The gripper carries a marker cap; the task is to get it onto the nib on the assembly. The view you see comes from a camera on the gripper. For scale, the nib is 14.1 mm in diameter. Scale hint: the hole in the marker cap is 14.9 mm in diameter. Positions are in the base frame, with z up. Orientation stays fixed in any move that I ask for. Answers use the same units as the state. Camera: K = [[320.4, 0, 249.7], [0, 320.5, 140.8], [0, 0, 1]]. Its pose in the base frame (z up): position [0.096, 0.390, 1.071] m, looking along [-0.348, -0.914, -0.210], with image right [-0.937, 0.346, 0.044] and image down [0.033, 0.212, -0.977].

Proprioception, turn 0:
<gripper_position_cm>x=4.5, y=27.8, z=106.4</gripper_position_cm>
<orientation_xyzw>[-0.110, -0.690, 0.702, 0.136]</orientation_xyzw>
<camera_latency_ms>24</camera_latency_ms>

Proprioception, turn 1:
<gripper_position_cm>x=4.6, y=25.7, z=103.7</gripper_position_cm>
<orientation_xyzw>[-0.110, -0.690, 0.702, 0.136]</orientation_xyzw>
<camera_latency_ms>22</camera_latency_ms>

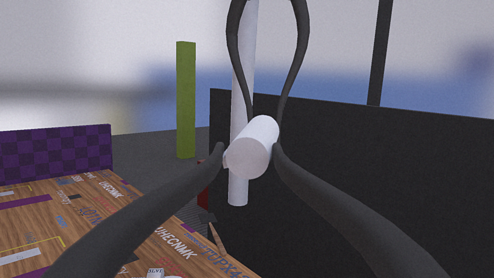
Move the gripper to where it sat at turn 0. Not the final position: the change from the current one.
x=-0.1, y=2.1, z=2.7

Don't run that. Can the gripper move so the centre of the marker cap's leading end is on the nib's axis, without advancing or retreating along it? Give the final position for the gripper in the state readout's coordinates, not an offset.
x=4.6, y=25.6, z=101.7
